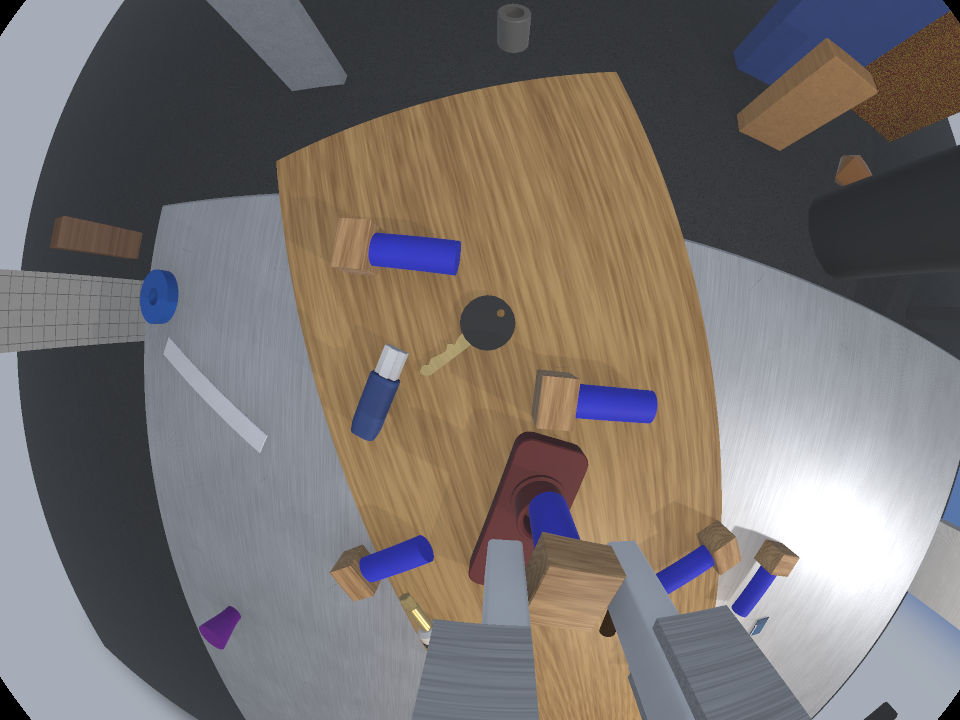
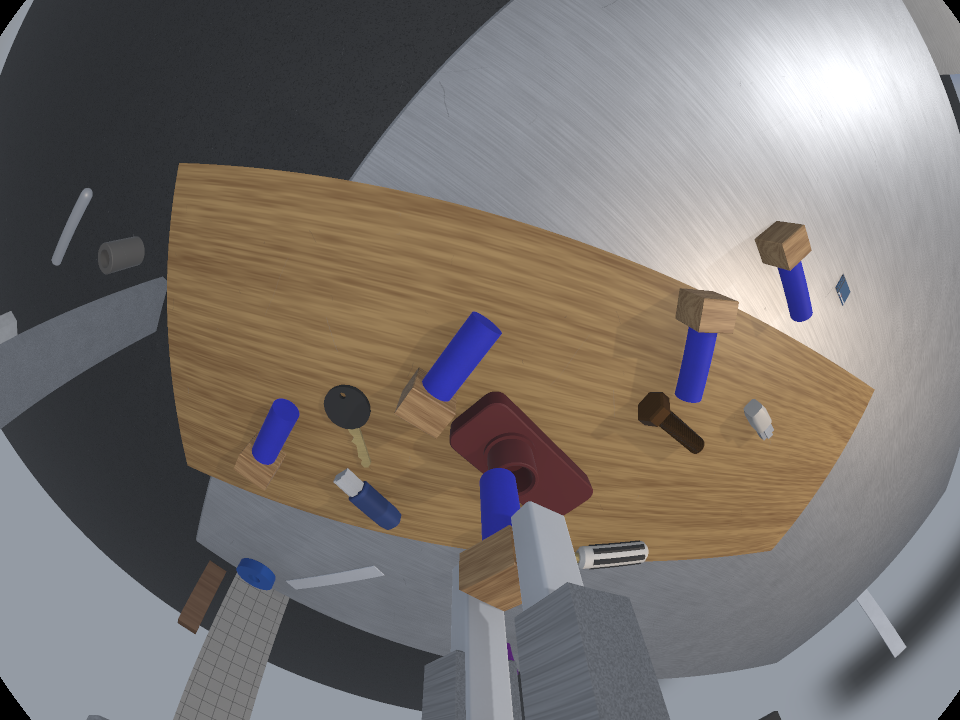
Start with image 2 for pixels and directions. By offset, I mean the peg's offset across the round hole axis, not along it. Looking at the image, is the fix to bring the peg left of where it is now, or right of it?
The fix is to bring it right.

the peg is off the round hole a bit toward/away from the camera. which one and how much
toward, 7 mm

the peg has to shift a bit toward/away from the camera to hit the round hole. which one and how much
away, 7 mm

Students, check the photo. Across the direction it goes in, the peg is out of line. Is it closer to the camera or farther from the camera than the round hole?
Closer
